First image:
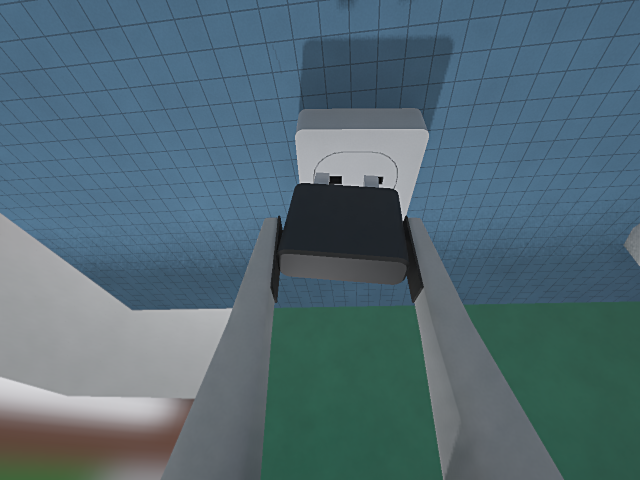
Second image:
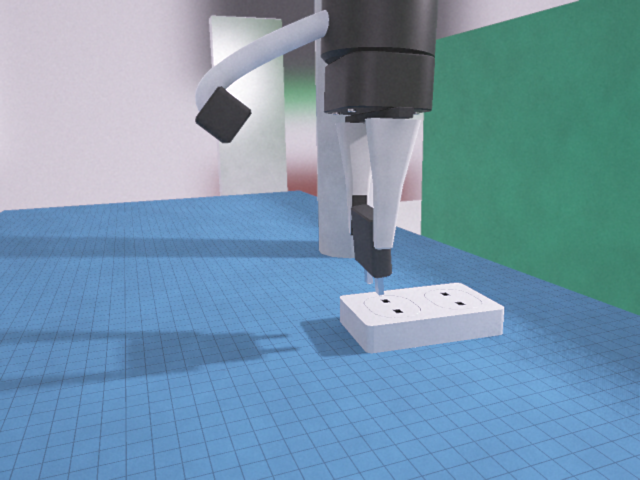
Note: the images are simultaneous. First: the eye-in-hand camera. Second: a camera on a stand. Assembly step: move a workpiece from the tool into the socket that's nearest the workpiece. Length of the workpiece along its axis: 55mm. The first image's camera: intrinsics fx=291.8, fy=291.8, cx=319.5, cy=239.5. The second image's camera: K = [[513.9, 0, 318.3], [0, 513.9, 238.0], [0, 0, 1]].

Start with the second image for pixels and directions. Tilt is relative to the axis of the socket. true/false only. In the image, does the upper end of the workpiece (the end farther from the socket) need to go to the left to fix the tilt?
false

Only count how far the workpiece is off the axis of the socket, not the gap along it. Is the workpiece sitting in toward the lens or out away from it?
in

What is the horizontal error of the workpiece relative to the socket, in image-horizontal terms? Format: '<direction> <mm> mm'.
left 12.2 mm

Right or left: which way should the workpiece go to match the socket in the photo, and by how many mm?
Right, 12.2 mm

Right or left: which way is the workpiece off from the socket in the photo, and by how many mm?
Left, 12.2 mm

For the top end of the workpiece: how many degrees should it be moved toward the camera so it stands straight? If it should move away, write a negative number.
-5°

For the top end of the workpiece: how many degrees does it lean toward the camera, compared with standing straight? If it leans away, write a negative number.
+5°

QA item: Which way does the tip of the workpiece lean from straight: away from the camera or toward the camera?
The tip leans 5° away from the camera.
